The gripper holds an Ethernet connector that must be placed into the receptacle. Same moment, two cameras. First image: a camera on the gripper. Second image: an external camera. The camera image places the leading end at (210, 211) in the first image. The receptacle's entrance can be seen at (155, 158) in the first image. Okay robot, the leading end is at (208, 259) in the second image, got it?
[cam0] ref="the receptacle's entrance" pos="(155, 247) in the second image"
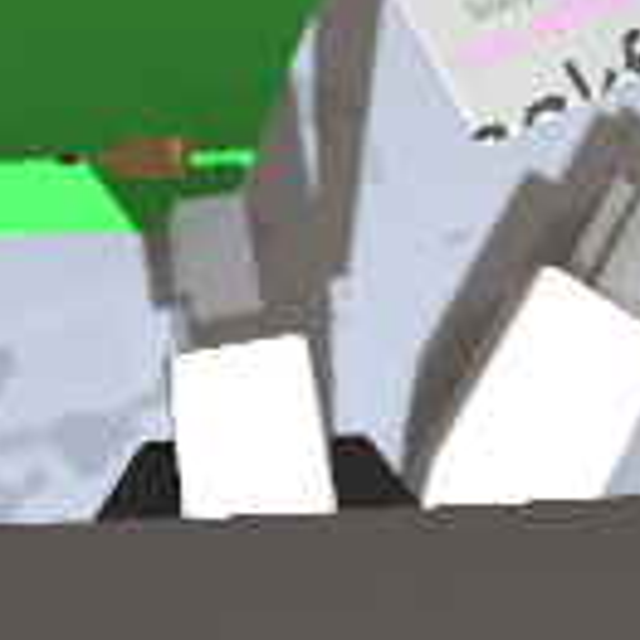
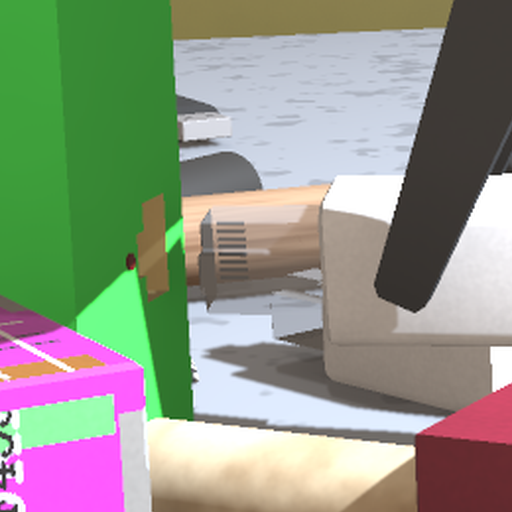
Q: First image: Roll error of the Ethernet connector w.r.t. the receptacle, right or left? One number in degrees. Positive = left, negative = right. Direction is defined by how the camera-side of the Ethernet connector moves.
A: 8
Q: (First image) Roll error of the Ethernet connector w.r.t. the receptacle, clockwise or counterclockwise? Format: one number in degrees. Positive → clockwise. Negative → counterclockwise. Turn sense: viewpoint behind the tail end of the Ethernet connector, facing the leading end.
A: -8
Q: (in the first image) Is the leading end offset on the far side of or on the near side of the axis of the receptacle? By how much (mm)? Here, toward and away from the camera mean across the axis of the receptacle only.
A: 3 mm to the far side
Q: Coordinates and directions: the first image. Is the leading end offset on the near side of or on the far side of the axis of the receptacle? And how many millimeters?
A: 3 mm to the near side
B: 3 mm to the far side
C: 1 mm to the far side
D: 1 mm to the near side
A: B
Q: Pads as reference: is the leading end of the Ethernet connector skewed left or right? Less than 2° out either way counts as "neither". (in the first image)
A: Left
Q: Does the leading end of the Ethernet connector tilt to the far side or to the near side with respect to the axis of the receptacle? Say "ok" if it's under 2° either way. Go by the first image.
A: ok
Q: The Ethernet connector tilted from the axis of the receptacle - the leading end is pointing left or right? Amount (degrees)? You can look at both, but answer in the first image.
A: 7° left
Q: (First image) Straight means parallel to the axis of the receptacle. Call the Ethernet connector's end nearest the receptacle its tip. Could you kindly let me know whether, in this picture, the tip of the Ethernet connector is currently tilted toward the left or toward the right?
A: The tip is tilted toward the left.
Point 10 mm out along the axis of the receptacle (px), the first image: (158, 256)
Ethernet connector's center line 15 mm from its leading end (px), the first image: (234, 358)
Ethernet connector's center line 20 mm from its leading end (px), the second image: (372, 259)
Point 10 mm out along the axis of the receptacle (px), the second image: (234, 248)
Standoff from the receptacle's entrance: 5 mm
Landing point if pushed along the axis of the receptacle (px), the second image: (173, 259)
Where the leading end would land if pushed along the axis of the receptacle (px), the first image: (208, 167)
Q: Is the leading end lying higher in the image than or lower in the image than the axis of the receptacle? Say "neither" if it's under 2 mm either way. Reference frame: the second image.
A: neither
